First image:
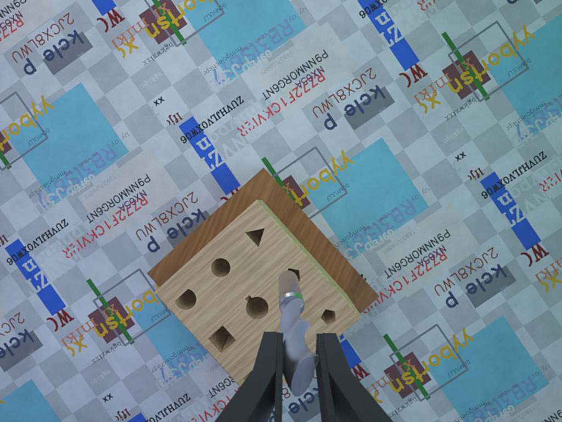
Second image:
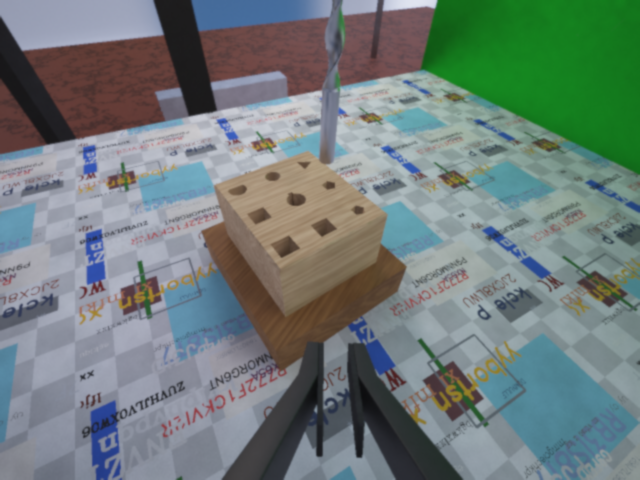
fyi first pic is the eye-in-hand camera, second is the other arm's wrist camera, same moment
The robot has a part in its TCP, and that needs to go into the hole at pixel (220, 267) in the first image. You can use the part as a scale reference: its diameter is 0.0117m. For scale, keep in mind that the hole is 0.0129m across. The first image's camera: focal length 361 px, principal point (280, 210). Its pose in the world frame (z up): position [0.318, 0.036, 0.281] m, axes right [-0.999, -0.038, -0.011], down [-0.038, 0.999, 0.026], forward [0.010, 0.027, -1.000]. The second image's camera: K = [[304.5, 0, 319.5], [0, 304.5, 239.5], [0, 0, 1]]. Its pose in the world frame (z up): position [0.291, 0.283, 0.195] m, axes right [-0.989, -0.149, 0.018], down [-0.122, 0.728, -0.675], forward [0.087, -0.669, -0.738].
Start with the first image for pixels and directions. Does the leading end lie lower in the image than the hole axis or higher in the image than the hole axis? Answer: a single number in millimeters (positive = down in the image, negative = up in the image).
3
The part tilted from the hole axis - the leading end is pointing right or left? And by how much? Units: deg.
Left, 1.4 degrees
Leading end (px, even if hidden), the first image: (287, 279)
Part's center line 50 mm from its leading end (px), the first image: (291, 303)
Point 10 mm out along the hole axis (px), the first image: (217, 270)
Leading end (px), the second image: (326, 161)
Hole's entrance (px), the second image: (272, 176)
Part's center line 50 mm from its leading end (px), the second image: (331, 94)
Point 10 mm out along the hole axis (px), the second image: (271, 166)
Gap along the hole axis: 21 mm
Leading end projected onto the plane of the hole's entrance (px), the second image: (325, 183)
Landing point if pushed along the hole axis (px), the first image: (287, 272)
